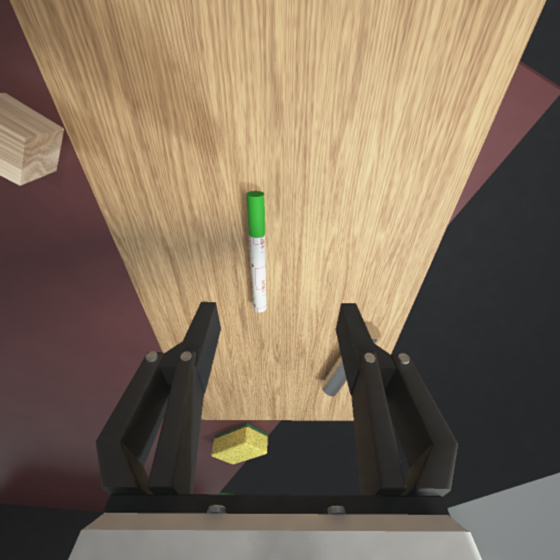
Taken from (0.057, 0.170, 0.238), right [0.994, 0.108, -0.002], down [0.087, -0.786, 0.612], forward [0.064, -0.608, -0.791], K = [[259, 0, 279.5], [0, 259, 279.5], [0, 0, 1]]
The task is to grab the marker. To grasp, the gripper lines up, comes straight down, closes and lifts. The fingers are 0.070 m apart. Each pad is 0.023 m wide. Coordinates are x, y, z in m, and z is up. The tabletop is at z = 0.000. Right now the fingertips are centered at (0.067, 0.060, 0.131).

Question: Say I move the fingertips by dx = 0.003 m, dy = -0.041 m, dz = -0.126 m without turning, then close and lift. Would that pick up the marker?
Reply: Yes.

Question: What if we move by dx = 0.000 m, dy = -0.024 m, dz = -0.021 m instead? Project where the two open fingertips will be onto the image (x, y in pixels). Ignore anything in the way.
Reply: (225, 318) and (324, 319)

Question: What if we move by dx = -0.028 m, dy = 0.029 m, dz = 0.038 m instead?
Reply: (125, 329) and (302, 330)

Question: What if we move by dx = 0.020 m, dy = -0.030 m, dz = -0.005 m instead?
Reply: (251, 343) and (355, 344)

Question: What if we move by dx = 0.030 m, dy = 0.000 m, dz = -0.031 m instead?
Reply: (270, 287) and (372, 288)
